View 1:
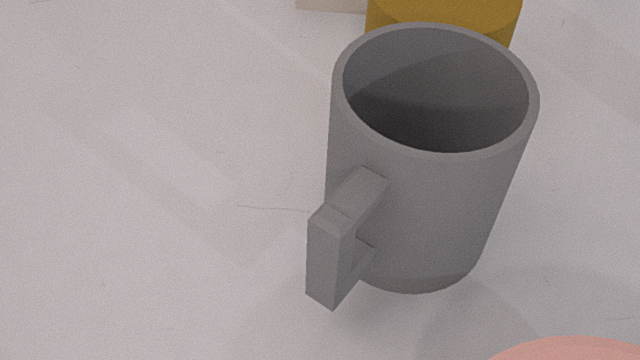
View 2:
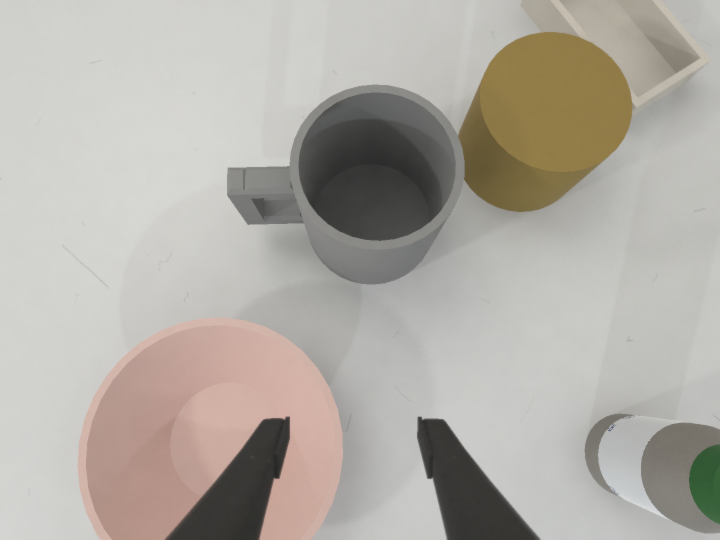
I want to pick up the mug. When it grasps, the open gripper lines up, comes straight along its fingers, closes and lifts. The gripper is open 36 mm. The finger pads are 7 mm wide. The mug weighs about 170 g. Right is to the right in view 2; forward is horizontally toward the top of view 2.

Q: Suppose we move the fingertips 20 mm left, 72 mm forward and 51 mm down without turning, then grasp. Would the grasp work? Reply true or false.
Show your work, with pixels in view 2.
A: Open fingertips: [260, 231] and [349, 231]
Their height above the table: 66 mm
Way in: a finger hits the mug at [351, 242].
Answer: false
